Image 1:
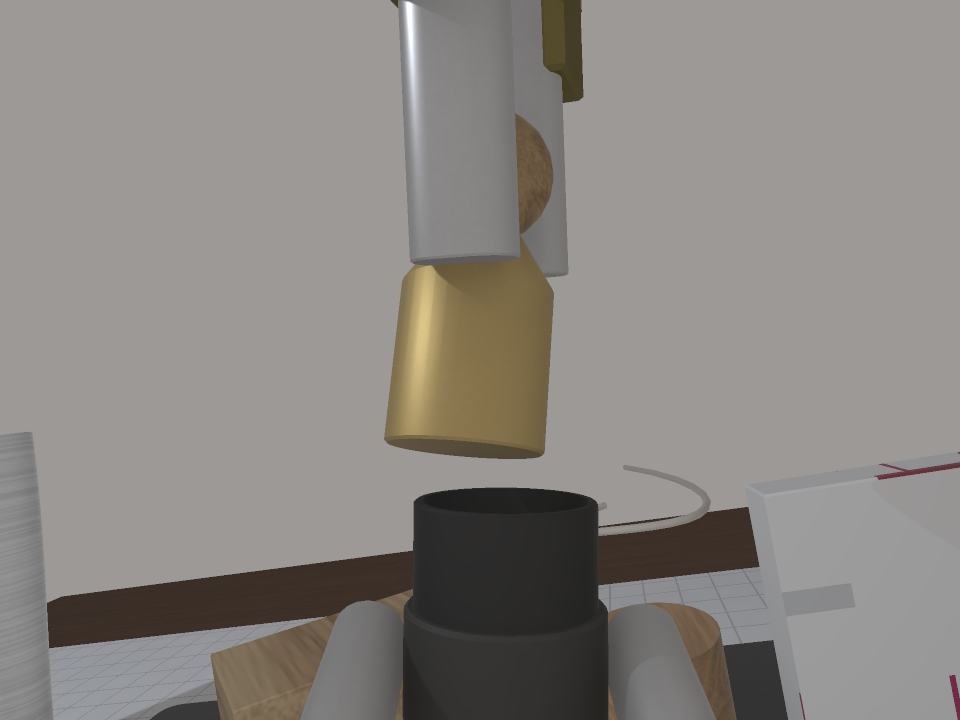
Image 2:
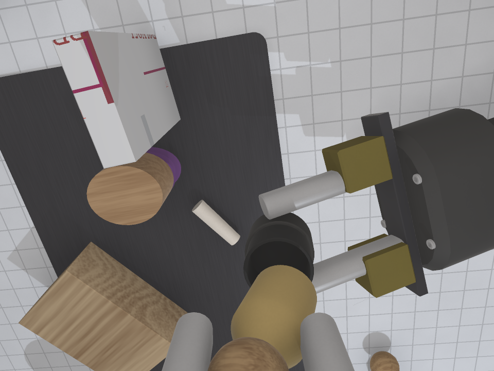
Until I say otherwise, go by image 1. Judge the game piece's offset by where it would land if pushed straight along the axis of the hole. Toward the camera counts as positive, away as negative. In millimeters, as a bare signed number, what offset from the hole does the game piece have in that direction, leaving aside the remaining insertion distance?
1
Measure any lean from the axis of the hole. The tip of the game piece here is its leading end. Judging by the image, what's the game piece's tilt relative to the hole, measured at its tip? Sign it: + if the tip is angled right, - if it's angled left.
-4°
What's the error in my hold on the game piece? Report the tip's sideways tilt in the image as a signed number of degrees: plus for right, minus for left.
-4°
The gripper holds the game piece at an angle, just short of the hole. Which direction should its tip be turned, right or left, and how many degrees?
Right, 4 degrees
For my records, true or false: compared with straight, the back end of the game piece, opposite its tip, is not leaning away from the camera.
False
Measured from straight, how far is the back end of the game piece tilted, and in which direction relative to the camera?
10°, away from the camera
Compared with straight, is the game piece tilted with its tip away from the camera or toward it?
It's tilted with its tip toward the camera.
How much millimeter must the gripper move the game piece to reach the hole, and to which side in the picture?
7 mm to the right
